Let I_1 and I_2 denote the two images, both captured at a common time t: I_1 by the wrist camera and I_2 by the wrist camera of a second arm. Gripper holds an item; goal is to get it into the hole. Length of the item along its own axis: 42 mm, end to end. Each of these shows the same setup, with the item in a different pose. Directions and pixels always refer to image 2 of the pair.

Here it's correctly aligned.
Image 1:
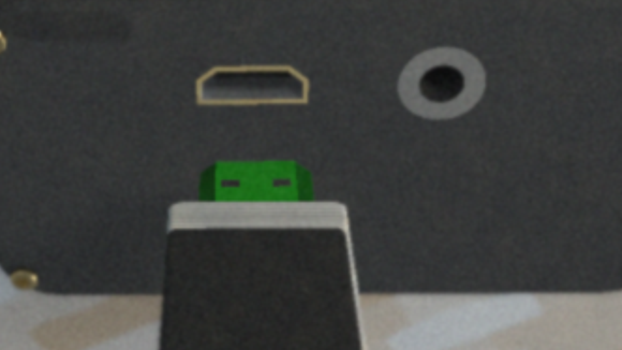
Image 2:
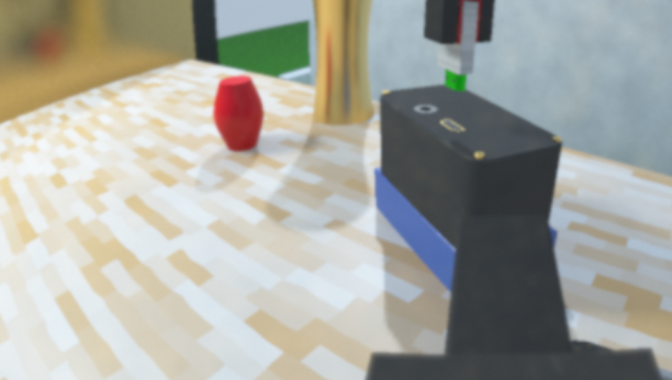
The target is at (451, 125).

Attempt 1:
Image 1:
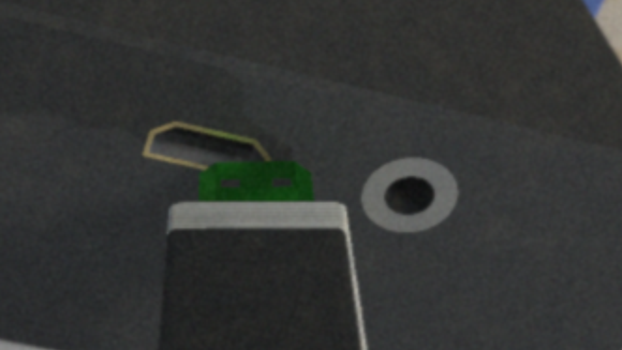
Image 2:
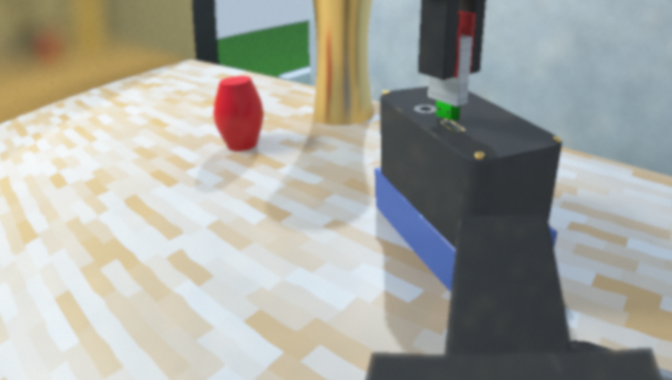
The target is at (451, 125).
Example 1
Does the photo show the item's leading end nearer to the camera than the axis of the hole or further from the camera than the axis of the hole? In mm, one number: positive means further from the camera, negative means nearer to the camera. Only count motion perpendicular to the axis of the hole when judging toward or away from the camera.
5.5
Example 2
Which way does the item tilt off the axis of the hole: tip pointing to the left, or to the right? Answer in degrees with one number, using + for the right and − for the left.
0
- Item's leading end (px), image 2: (446, 117)

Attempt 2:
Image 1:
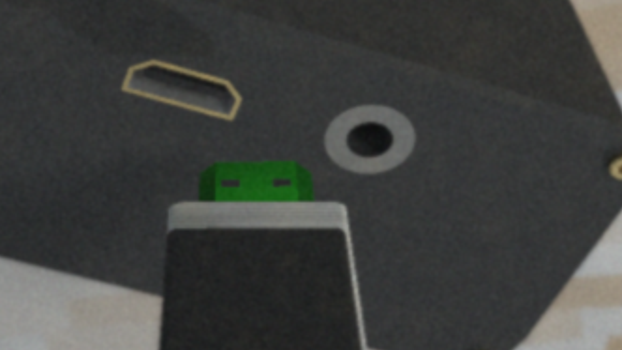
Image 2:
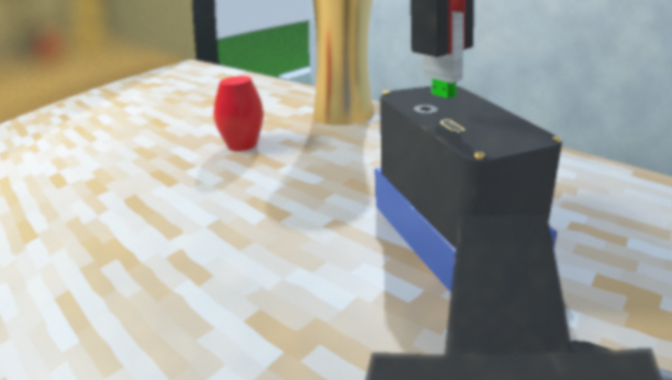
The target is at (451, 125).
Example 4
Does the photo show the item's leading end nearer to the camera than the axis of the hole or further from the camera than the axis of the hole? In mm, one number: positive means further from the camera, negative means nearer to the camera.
8.9
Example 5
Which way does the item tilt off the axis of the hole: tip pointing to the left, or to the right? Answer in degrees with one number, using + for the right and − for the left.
3
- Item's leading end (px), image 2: (442, 95)

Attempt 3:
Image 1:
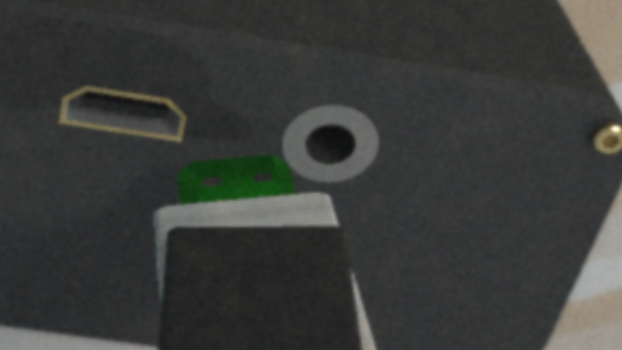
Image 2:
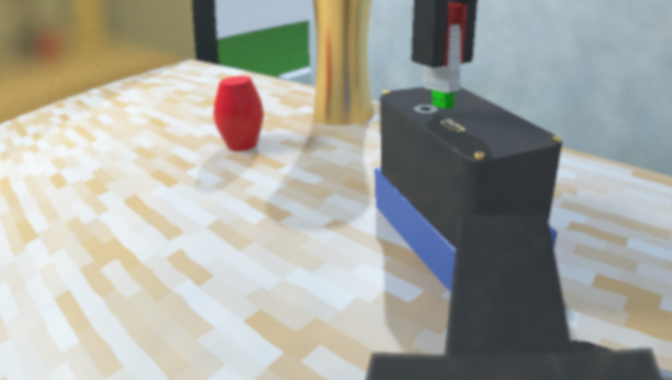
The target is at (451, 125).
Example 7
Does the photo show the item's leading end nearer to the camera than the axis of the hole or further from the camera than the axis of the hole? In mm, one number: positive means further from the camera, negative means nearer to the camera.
13.8
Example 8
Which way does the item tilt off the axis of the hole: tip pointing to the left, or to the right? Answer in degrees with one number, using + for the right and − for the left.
4
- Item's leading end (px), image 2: (441, 106)

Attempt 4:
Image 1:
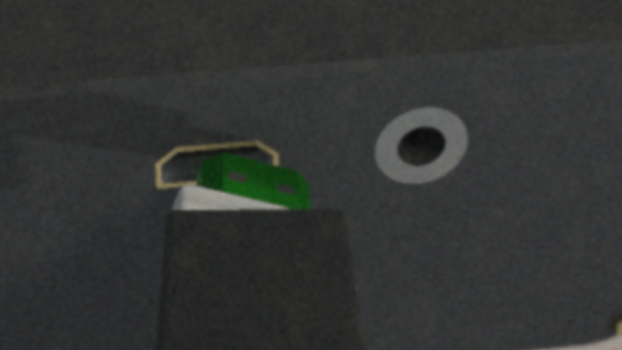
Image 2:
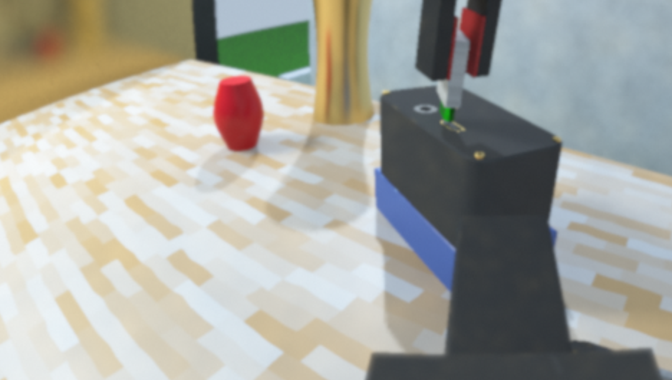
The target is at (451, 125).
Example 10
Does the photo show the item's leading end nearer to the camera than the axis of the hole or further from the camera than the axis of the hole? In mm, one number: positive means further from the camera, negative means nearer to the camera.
3.3
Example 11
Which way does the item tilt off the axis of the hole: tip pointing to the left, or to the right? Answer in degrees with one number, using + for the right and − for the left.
-4
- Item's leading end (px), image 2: (445, 116)
